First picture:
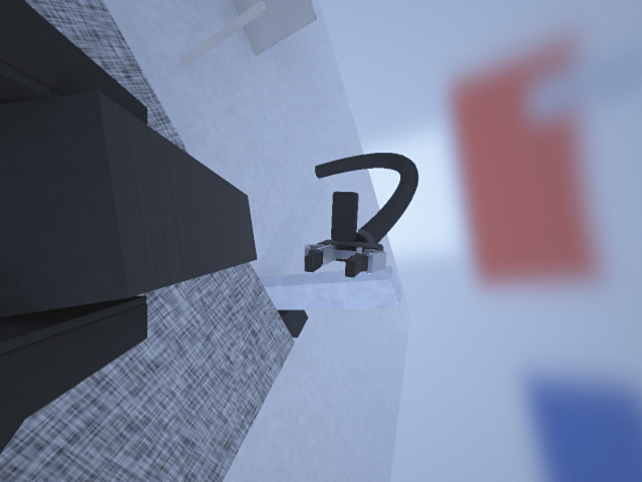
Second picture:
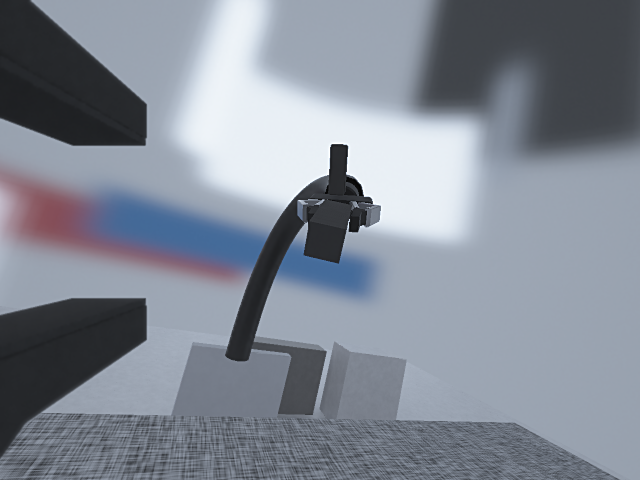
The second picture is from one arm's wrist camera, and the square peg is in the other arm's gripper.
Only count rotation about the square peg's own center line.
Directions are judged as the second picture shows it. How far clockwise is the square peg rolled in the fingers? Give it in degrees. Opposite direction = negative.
+9

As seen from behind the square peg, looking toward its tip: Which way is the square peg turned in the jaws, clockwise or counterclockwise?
Counterclockwise

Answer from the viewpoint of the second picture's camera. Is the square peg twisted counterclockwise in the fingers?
No

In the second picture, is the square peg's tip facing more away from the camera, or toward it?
Toward
